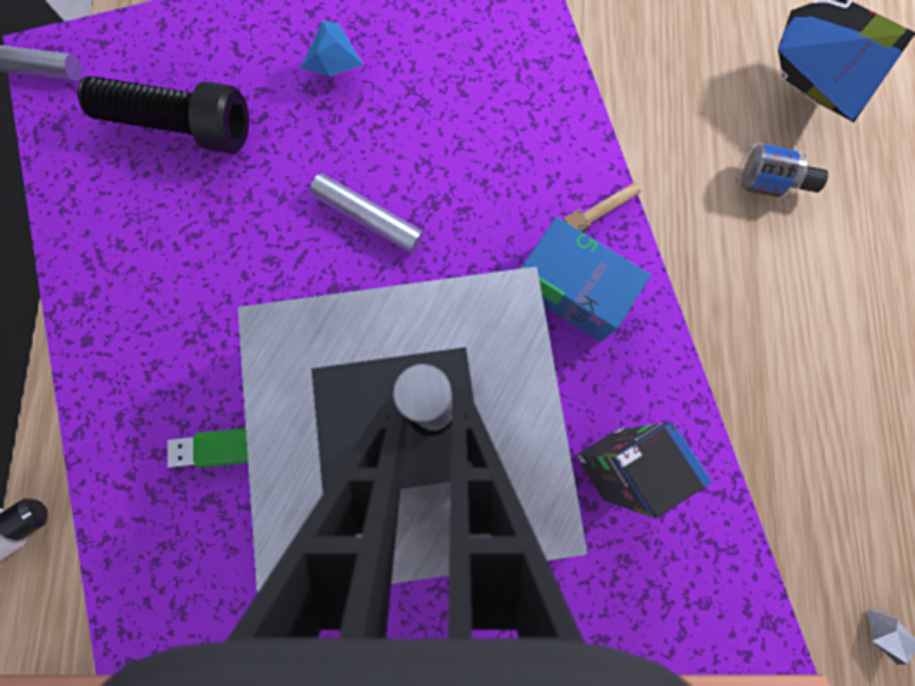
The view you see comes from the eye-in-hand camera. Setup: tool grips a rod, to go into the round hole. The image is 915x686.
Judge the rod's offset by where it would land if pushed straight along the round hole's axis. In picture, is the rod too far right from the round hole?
Yes

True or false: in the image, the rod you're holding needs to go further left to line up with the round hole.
True

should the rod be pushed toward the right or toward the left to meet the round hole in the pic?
toward the left
